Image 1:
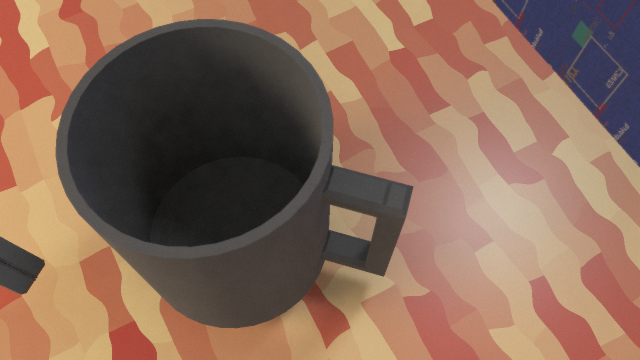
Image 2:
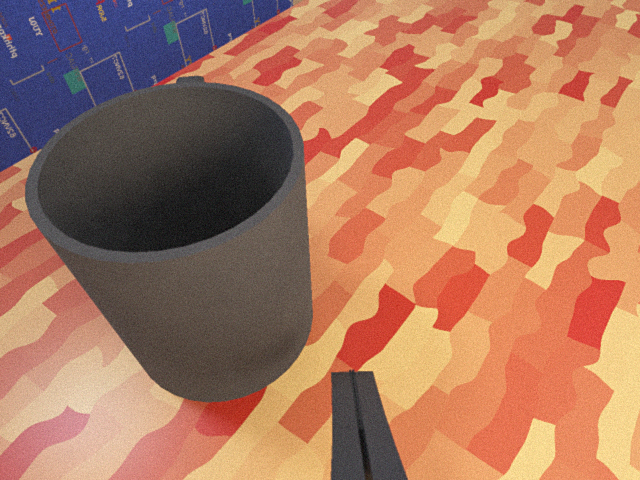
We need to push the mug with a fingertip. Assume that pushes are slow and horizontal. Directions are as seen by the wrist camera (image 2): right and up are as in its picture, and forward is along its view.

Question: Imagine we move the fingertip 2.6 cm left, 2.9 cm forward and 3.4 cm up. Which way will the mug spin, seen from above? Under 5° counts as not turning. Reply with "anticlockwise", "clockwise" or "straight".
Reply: anticlockwise

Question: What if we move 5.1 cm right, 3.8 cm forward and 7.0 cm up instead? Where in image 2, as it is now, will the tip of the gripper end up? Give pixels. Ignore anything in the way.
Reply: (462, 202)

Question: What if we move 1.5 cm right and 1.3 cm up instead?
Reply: (394, 356)
